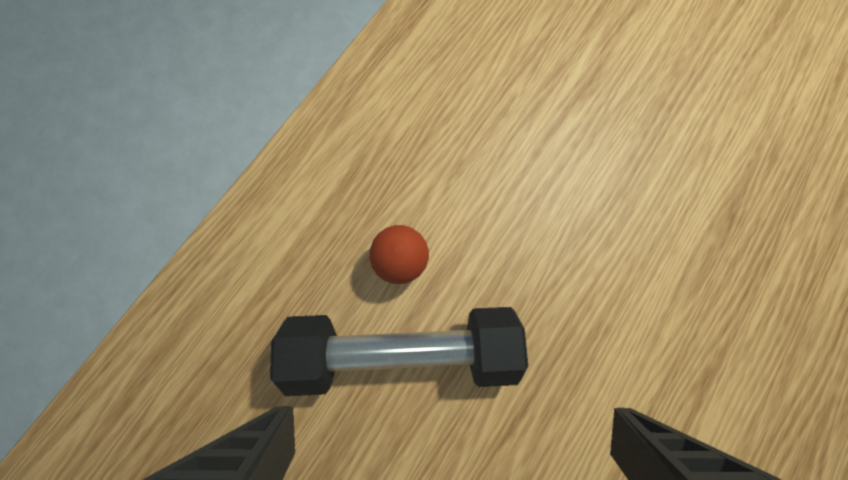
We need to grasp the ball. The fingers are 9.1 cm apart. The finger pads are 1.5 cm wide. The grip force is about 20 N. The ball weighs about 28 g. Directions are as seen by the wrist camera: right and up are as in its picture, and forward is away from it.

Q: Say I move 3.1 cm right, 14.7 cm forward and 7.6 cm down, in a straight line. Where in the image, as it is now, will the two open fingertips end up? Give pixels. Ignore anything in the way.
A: (415, 428) and (546, 429)

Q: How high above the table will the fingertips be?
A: 2.0 cm

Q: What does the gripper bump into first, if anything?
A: Nothing

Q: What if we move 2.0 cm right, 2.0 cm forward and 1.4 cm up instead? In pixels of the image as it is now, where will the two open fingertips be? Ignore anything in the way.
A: (373, 357) and (638, 358)

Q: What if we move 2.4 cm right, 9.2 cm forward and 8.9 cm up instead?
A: (400, 176) and (568, 177)
